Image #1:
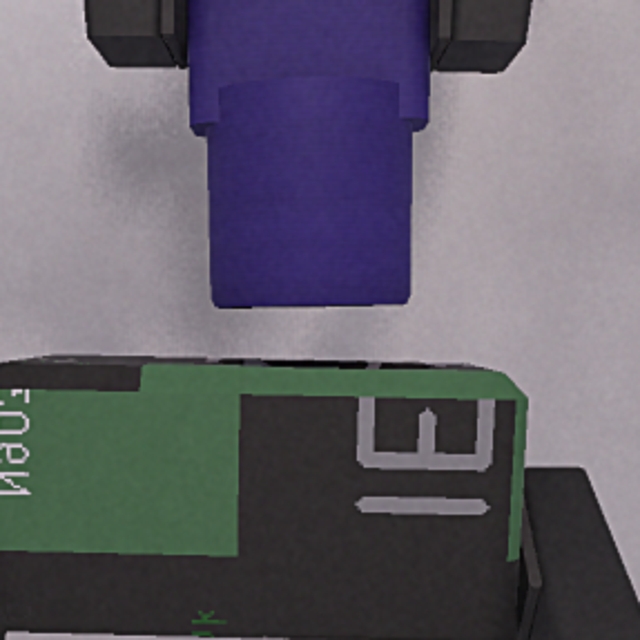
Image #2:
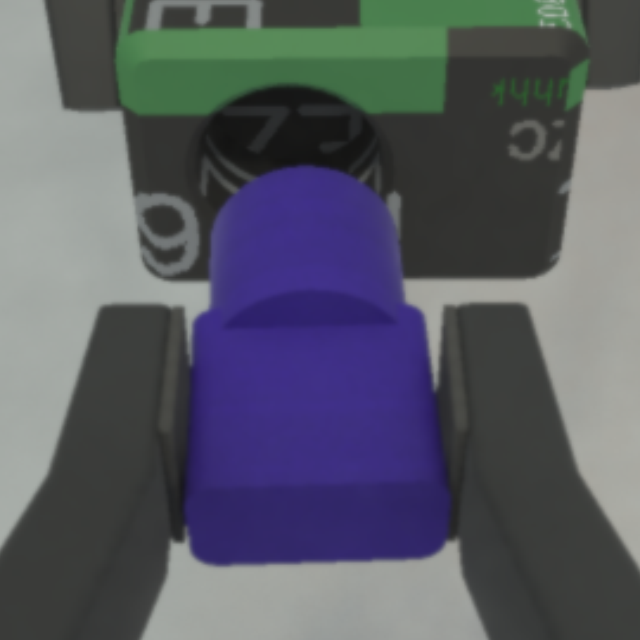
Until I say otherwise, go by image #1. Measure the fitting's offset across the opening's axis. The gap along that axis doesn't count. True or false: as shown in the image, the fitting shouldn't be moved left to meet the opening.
True
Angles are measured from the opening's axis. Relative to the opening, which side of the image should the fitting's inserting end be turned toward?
Left
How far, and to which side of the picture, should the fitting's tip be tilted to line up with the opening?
2° to the left
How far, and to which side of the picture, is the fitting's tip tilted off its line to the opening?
2° to the right
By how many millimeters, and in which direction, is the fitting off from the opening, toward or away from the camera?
4.7 mm away from the camera
